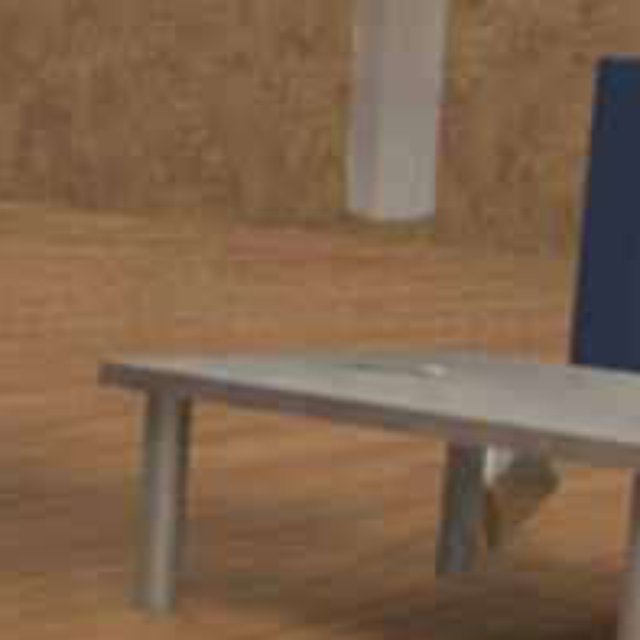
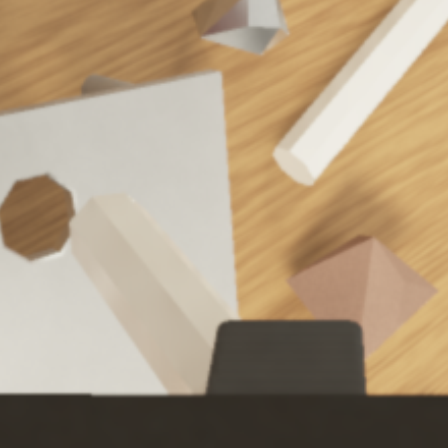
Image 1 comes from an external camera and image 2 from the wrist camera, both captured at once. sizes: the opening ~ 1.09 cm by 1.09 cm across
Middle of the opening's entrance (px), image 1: (396, 368)
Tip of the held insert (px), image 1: (389, 205)
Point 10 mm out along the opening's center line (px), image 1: (403, 278)
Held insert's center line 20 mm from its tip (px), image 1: (399, 27)
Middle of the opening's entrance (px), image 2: (39, 218)
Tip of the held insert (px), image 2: (109, 231)
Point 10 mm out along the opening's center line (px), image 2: (79, 237)
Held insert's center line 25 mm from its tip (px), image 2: (194, 341)
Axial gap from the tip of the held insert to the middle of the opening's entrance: 18 mm
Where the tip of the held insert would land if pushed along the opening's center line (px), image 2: (35, 198)
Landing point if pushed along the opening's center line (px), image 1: (375, 365)

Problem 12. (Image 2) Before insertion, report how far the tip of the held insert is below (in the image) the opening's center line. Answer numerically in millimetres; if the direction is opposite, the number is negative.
-2

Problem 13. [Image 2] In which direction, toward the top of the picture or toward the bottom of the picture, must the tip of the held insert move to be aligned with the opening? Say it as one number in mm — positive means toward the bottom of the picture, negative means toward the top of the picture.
2

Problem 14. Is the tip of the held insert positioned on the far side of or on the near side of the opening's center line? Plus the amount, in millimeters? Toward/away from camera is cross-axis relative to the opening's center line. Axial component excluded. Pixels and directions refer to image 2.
Near side, 2 mm

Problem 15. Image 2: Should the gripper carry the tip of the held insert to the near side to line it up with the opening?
No

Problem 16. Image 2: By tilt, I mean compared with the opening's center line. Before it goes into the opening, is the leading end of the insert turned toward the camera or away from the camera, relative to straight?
away

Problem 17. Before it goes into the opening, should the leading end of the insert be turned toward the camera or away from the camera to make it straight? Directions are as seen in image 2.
toward
